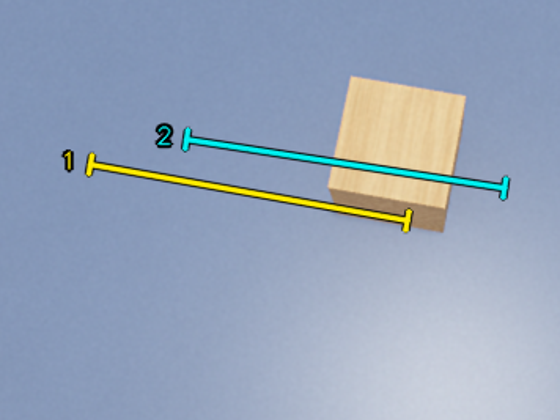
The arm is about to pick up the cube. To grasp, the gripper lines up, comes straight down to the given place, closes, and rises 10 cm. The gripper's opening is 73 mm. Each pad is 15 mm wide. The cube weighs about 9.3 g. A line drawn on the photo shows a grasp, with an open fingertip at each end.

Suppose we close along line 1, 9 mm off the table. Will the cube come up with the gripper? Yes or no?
No
